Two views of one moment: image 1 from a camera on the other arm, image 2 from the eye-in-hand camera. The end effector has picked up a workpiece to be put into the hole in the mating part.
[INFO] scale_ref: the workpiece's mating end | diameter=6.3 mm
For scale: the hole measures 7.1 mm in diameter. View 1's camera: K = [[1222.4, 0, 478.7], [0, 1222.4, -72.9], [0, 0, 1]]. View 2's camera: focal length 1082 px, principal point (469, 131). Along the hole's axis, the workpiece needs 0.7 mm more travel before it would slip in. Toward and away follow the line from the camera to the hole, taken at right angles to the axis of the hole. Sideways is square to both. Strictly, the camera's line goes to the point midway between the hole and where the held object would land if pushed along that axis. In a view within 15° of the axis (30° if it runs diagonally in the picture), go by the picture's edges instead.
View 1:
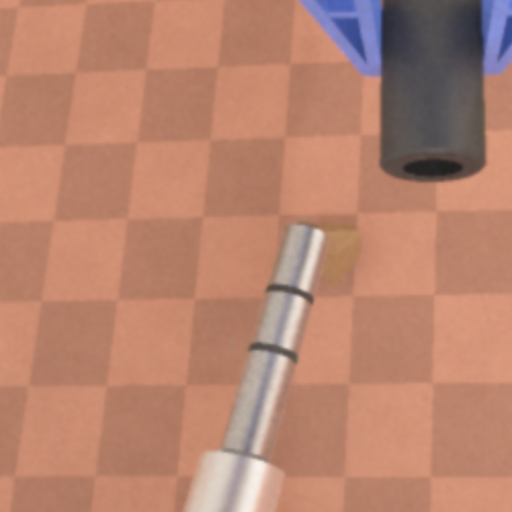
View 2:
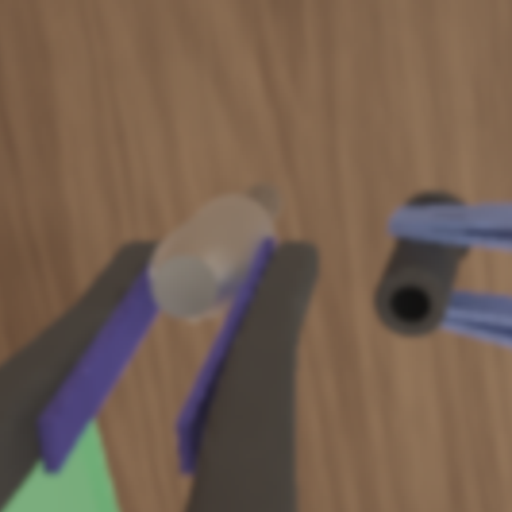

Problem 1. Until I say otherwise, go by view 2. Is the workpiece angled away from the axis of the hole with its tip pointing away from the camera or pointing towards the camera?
Away
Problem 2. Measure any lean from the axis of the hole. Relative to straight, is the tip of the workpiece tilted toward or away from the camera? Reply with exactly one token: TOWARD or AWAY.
AWAY
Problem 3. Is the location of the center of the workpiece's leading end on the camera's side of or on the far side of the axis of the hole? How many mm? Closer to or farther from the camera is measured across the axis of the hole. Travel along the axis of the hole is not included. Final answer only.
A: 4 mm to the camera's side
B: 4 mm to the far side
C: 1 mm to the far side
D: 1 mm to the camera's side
A
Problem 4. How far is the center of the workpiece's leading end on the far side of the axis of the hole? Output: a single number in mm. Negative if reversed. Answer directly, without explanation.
-4
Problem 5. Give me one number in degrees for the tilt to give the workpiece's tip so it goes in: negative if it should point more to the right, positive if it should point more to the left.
-2°
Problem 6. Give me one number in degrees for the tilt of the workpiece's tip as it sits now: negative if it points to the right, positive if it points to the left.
+2°
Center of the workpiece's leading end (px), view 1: (308, 228)
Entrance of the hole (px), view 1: (433, 167)
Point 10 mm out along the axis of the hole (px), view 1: (433, 254)
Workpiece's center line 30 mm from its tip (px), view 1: (242, 465)
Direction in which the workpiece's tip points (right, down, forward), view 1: [0.18, -0.79, 0.59]
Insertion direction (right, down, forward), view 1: [-0.03, -0.88, 0.47]
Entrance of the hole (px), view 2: (410, 304)
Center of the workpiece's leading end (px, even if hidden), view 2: (263, 200)
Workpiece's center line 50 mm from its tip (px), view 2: (206, 263)
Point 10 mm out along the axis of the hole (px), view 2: (401, 332)
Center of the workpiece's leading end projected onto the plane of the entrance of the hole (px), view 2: (264, 199)
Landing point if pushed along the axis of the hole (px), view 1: (308, 223)
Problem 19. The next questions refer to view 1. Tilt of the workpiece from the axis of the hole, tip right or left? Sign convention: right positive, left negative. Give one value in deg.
12
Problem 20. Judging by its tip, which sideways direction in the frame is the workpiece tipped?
Right
